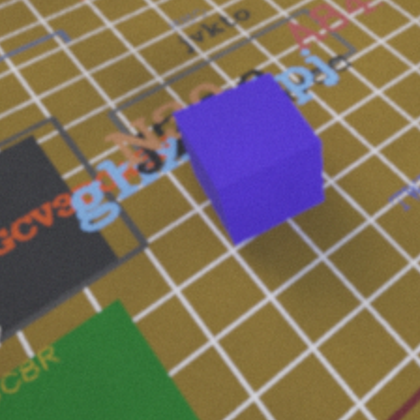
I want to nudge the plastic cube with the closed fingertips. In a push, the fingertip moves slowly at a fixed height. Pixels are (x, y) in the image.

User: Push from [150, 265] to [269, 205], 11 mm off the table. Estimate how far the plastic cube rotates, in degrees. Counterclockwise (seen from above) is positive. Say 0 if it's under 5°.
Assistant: 42
